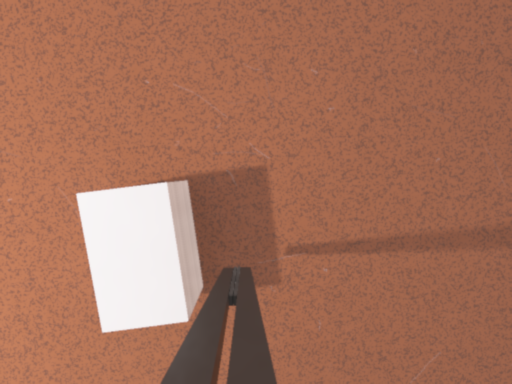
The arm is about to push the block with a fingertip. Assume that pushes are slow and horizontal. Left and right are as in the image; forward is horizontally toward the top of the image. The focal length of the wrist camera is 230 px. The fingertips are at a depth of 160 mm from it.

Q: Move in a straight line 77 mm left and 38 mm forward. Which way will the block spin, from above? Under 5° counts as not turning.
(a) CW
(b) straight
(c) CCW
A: c

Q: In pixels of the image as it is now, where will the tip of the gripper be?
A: (122, 216)

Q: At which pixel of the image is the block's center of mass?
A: (149, 247)

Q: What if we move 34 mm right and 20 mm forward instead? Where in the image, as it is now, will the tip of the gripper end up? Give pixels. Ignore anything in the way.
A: (286, 242)

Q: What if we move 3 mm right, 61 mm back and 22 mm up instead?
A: (240, 381)
